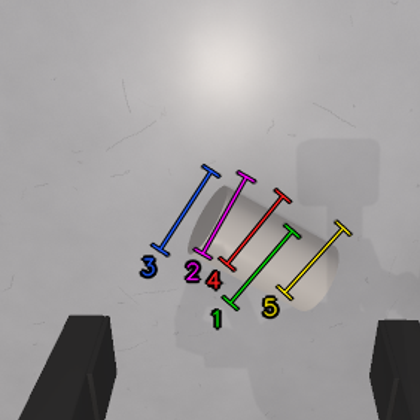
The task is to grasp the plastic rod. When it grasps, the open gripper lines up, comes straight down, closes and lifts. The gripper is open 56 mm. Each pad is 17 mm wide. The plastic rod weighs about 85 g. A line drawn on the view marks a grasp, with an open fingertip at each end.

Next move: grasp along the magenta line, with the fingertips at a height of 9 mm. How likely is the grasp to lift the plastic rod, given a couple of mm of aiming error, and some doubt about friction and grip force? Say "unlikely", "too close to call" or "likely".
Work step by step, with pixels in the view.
Open fingertips: [202, 253] and [246, 177]
Way in: clear.
The fingers overlap it by 32 mm from their tips.
Width at the pads: 42 mm
Once gripped, the pads press on it head-on.
Weight: about 85 g
Center of mass: [263, 249], 27 mm horizontally from the middle of where it's gripped
The pads can hold that.
Answer: likely
